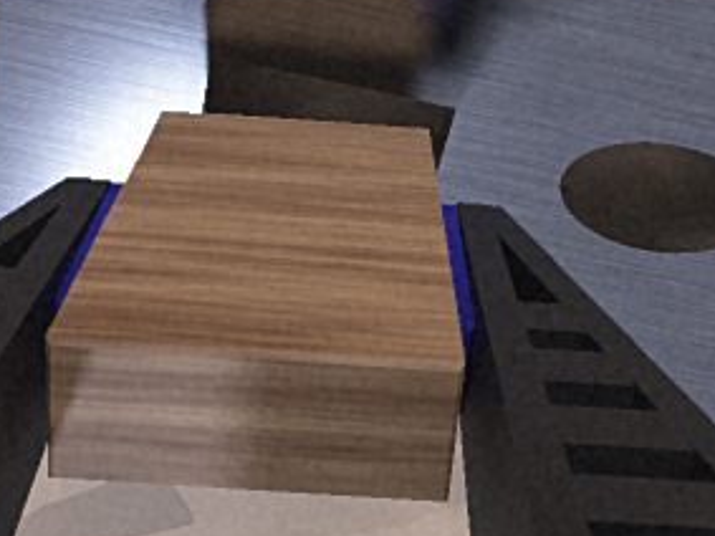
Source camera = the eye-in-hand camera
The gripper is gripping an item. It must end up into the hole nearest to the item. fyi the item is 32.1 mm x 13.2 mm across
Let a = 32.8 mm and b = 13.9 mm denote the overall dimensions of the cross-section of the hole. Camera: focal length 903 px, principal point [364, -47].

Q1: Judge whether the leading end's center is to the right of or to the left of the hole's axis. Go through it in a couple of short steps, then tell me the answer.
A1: Leading end at [292, 167], hole at [323, 126]
Gap along the axis ≈ 10.5 mm
Pushed straight in, it lands at [301, 121]
Its miss has a component of 22.7 px left
Scale that way ≈ 7.51 px/mm
Offset = 22.7 / 7.51 = 3.0 mm
Answer: Left

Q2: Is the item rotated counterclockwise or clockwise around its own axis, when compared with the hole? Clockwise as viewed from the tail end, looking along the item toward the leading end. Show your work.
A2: Across its leading end, its midline runs from [164, 158] to [419, 176]
Matched to the hole, that would run from [166, 141] to [416, 192]
So it's rolled about 8° counterclockwise
Answer: Counterclockwise

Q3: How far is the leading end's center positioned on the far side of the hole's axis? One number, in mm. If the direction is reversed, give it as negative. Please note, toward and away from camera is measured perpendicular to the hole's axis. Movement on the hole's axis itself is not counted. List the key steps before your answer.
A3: Leading end at [292, 167], hole at [323, 126]
Gap along the axis ≈ 10.5 mm
Pushed straight in, it lands at [301, 121]
Its miss has a component of 1.2 px to the near side
Scale that way ≈ 6.47 px/mm
Offset = 1.2 / 6.47 = 0.2 mm
Answer: -0.2

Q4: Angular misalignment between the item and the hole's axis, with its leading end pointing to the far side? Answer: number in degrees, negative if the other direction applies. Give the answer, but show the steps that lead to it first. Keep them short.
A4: Leading end at [292, 167]
30 mm back along its center line: [267, 329]
If it were straight, that would be at [254, 358]
The difference has a component of 29.1 px to the near side
At about 8.49 px/mm, that's 29.1 / 8.49 = 3.4 mm
Its tail end leans asin(3.4 / 30) = 7° that way, so its leading end points to the far side
Answer: 7

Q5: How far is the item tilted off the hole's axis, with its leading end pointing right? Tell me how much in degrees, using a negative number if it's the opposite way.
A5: -1

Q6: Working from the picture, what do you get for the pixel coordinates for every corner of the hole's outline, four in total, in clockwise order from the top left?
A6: [211, 54], [456, 108], [430, 194], [195, 143]

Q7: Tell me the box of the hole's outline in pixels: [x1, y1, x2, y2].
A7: [195, 54, 456, 194]

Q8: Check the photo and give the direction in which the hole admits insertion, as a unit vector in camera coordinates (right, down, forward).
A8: [0.04, -0.36, 0.93]

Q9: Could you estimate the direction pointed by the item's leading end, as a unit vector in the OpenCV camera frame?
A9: [0.00, -0.26, 0.97]
